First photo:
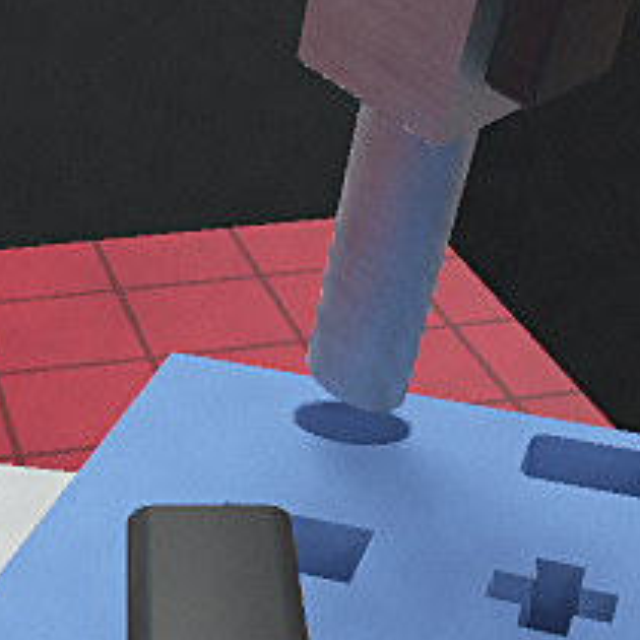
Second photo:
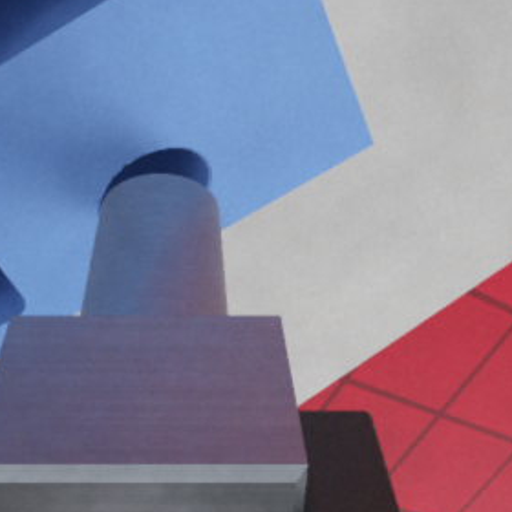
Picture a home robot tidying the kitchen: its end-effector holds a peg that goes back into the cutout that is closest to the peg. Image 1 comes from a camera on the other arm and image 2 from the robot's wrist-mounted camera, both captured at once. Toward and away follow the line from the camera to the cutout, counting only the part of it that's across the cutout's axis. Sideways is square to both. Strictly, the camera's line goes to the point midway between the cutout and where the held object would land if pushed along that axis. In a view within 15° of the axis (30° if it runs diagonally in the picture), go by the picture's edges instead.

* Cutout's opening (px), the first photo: (351,421)
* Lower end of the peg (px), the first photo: (353,382)
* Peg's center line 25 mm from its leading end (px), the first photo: (382,266)
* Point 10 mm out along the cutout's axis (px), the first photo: (355,371)
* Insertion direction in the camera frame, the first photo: [0.01, 0.84, 0.54]
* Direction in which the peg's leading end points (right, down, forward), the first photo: [-0.09, 0.70, 0.71]
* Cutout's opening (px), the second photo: (155,193)
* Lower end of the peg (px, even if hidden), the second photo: (160,210)
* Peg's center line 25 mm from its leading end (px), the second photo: (156,278)
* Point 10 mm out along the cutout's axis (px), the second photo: (167,220)
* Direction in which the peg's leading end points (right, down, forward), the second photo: [0.00, -0.57, 0.82]
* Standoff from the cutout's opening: 9 mm
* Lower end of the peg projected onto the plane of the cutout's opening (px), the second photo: (149,187)
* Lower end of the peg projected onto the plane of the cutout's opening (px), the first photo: (350,425)
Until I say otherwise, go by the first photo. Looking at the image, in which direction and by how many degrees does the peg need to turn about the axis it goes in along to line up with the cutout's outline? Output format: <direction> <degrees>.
counterclockwise 27.0
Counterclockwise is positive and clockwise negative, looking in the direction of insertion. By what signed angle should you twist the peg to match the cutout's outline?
+27.0°
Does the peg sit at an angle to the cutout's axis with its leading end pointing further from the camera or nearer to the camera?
Further
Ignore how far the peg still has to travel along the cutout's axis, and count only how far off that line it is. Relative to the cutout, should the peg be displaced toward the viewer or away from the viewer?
Away from the viewer
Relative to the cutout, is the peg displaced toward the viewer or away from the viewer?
Toward the viewer
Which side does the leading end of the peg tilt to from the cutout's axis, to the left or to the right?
Left
